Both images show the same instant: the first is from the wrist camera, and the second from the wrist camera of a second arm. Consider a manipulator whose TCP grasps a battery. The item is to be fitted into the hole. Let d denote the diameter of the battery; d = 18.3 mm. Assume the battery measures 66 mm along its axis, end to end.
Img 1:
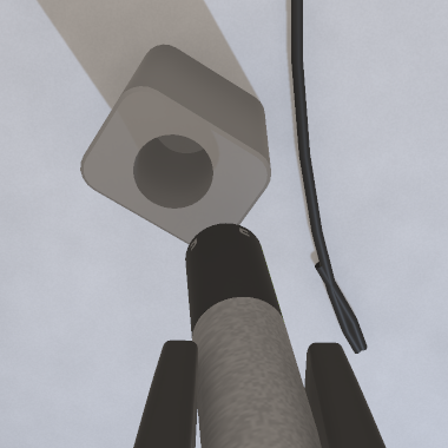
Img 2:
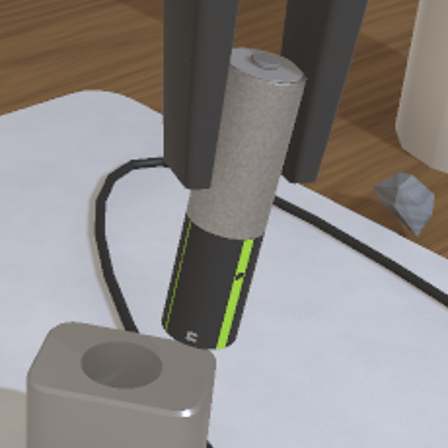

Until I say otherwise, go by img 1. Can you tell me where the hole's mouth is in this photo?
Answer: (173, 172)

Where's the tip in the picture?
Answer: (224, 257)

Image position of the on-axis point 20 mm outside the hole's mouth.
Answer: (164, 207)

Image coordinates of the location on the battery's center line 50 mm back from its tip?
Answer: (255, 420)

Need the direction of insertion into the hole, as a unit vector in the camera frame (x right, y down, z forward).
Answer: [0.02, -0.31, 0.95]

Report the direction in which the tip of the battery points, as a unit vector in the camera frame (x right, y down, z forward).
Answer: [-0.10, -0.31, 0.94]

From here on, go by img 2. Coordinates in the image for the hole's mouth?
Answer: (121, 364)

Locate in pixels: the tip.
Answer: (198, 329)

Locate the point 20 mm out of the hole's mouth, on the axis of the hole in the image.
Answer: (126, 295)

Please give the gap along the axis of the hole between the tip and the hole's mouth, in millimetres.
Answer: 17.3 mm

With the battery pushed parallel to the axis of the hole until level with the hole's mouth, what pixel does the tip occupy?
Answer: (192, 388)

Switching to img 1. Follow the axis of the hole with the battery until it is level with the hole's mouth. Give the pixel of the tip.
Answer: (225, 222)

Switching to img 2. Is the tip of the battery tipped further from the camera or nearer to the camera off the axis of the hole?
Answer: Nearer

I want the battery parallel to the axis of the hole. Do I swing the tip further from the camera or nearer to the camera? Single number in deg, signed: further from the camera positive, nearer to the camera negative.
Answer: 2

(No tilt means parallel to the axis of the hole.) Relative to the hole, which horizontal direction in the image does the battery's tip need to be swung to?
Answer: Right

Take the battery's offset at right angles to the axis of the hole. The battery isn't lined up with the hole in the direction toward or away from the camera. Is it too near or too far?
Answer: Too near

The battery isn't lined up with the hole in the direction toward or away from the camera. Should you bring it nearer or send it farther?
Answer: Farther
